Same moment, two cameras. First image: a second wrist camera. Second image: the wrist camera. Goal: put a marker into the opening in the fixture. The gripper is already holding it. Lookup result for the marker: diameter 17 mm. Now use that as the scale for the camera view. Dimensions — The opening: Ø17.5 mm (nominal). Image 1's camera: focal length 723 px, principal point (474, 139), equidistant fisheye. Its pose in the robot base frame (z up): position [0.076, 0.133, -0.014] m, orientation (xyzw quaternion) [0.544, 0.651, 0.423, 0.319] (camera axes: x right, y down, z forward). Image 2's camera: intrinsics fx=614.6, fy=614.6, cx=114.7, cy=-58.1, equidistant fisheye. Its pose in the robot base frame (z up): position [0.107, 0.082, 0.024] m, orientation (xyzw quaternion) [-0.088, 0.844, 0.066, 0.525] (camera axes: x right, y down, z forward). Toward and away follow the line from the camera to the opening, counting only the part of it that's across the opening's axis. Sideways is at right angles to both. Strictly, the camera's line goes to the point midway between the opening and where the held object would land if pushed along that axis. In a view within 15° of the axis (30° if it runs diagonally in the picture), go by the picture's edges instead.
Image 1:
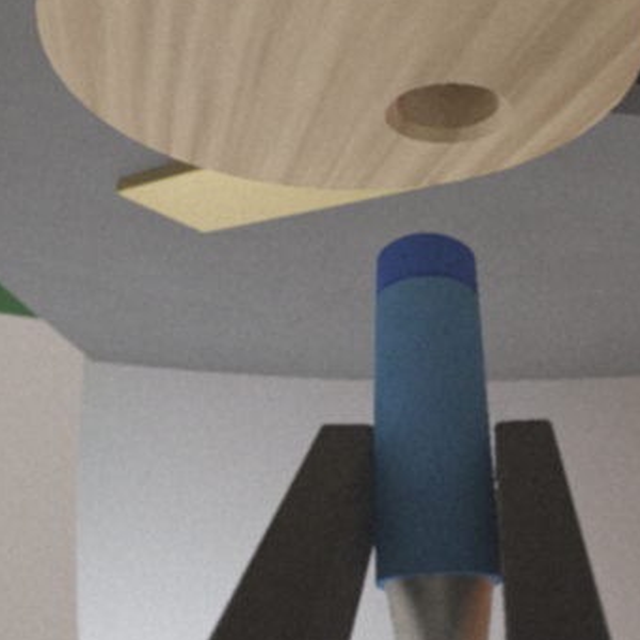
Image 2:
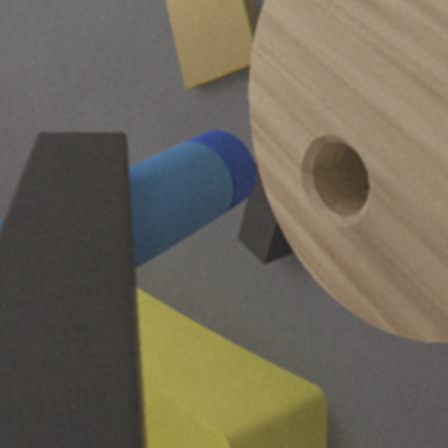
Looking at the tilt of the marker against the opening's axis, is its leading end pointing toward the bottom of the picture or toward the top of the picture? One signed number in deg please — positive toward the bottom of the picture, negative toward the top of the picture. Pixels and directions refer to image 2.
-11
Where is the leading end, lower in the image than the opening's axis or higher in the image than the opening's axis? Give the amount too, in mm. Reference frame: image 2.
higher, 10.3 mm
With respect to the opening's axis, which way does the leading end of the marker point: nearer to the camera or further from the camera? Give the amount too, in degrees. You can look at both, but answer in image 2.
further, 17°
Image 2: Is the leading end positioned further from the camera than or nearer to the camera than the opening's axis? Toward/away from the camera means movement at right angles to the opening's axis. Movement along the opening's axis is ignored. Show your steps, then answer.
Image 2: leading end at (224, 166), opening at (334, 181)
Image 1: leading end at (425, 259), opening at (448, 115)
Let g be the gap along the axis, d the offset away from image 2's camera, and s the offset downward in image 2
s ≈ -10.3 mm
In image 2 it looks 20.7 mm out along the axis: 0.73 g + 0.68 d + 0.03 s = 20.7
In image 1 it looks -4.7 mm across the axis (right is positive): 0.51 d + 0.86 s = -4.7
Solving: g = 21.2 mm, d = 8.2 mm
So: further
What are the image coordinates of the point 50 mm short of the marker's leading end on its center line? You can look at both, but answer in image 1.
(437, 550)
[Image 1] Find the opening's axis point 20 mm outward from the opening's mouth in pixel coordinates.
(452, 229)
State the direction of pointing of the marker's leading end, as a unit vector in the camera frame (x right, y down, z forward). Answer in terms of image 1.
[-0.07, -0.69, 0.72]
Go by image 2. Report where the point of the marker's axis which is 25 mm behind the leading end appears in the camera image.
(146, 209)
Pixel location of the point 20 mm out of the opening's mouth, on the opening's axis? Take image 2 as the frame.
(264, 205)
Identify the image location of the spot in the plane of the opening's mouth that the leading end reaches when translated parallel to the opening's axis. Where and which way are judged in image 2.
(298, 146)
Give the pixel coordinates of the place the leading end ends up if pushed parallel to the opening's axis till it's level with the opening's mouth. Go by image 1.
(423, 148)
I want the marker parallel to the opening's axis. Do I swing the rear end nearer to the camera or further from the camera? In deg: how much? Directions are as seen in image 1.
further, 20°
